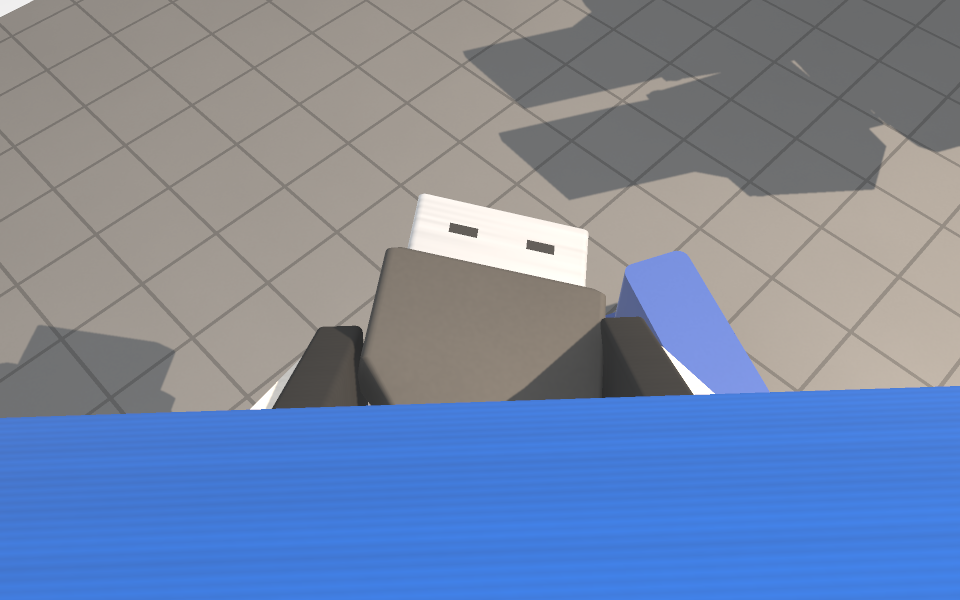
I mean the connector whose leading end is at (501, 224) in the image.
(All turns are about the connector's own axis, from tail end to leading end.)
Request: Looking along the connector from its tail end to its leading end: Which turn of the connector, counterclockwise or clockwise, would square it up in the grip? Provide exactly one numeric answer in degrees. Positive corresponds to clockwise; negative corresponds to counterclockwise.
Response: -12
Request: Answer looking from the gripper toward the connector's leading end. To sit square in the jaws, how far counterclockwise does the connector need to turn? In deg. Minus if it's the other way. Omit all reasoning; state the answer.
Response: +12
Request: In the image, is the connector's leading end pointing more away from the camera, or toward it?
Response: away
